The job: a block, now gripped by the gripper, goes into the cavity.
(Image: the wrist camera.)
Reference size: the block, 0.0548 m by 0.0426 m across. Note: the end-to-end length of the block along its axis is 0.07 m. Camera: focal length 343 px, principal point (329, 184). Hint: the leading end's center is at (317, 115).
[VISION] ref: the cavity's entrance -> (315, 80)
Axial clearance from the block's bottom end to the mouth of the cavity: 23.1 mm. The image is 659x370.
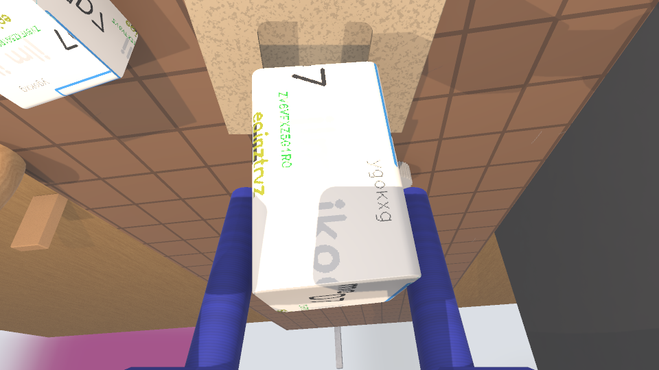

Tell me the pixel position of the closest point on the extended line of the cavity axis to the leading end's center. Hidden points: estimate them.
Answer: (316, 120)
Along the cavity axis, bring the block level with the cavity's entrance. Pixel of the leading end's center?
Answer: (315, 75)
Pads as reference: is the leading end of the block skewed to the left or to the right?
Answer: Left
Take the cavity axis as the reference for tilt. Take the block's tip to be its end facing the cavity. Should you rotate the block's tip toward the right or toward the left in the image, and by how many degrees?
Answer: Toward the right, 3°
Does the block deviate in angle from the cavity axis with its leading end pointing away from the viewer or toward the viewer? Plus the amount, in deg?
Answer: Toward, 6 degrees
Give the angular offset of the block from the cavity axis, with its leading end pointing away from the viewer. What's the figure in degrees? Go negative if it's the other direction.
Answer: -6
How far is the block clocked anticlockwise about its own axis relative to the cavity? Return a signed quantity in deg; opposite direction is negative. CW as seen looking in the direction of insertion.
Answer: 2
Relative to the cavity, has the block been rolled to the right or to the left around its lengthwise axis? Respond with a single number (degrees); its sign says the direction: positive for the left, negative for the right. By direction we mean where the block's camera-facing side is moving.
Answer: 2
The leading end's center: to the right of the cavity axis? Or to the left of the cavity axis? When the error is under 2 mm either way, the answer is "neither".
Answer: neither
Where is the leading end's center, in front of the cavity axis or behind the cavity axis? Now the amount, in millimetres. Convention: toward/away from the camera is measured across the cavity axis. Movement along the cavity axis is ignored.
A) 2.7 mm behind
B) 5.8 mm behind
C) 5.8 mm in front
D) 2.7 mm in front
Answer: D
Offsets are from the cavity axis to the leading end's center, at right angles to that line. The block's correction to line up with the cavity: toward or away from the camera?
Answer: Away
